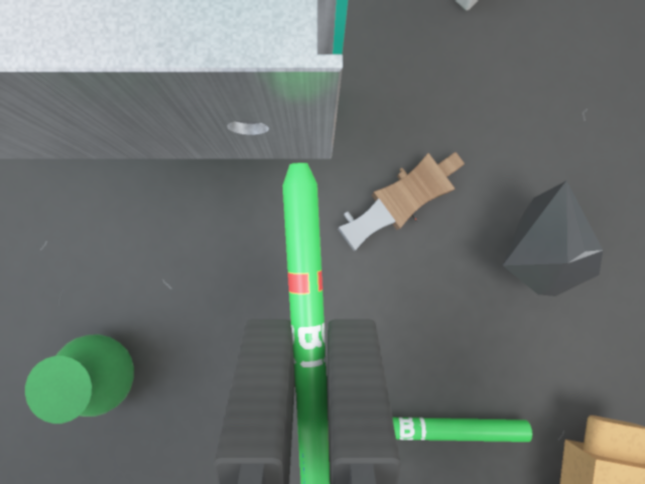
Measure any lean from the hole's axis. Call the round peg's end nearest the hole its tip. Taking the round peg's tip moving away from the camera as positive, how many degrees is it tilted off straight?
-10°

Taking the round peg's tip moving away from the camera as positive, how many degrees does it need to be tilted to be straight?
10°

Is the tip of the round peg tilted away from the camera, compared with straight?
No

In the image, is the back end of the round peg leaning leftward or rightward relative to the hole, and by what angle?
Rightward, 4°

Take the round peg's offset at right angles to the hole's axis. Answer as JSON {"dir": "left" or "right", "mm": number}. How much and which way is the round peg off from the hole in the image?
{"dir": "right", "mm": 9.7}

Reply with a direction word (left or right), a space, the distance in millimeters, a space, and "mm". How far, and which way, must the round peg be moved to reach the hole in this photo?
left 9.7 mm

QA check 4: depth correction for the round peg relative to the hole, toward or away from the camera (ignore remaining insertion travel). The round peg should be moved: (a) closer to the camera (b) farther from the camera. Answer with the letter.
b
